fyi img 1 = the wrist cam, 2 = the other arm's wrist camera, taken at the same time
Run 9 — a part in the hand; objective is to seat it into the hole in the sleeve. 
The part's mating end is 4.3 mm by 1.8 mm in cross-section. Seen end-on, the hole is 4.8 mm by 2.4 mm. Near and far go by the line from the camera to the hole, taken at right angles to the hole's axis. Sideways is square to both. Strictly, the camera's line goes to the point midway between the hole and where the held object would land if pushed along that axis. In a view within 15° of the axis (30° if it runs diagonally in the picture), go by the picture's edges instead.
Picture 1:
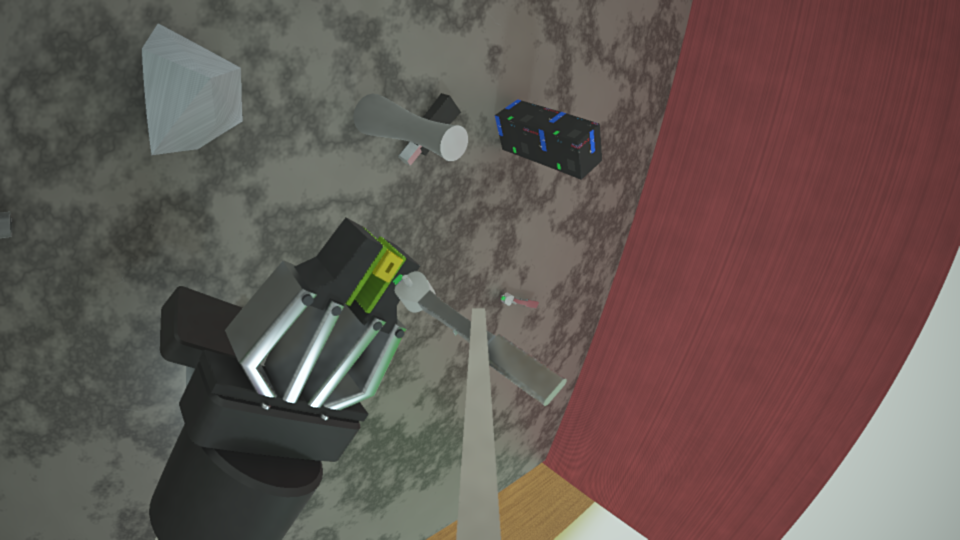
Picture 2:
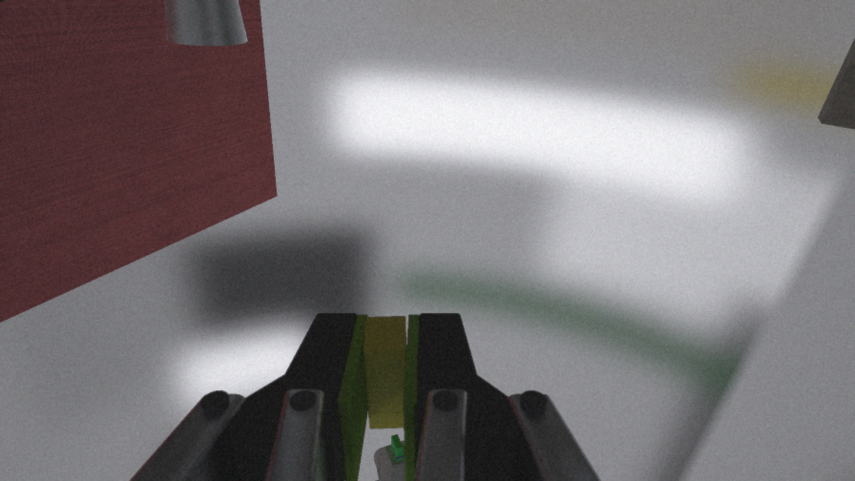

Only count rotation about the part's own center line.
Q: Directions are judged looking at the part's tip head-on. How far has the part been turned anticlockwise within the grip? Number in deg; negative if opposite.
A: -25.1
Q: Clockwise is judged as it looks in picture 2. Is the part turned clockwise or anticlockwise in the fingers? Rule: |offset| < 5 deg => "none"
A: Clockwise
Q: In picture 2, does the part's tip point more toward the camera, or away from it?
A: Toward
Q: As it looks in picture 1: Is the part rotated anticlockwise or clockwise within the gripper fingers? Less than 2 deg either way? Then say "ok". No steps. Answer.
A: Anticlockwise
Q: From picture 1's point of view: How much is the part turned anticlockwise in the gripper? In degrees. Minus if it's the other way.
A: +25.1
